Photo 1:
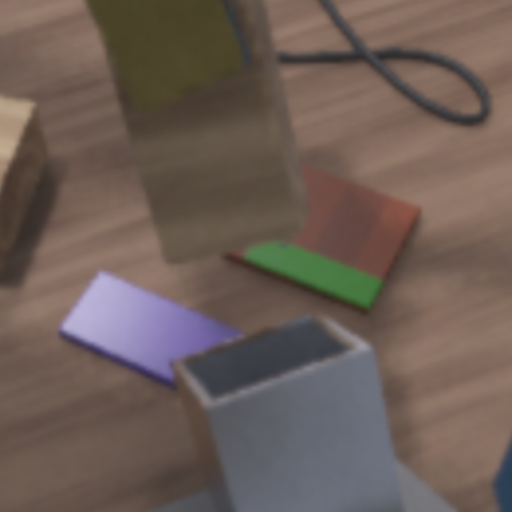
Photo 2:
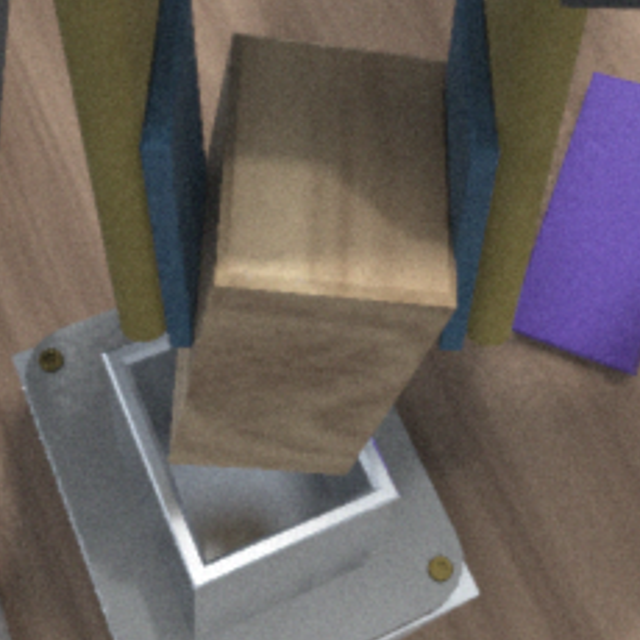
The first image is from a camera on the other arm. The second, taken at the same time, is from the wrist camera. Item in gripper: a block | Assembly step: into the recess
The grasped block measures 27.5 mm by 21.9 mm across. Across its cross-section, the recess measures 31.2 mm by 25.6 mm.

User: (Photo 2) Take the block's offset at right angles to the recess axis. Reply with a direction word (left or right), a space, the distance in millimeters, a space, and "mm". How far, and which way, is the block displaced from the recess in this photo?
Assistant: right 1 mm
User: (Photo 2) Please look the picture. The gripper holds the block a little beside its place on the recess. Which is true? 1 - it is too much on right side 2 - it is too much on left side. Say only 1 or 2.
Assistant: 1
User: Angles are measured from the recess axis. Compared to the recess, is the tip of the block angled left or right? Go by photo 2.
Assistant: Left.
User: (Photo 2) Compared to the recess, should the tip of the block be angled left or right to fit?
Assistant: Right.
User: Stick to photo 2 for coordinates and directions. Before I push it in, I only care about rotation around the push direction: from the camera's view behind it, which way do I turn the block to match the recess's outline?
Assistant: Counterclockwise
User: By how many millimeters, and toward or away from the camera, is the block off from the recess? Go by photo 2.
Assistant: 1 mm toward the camera.
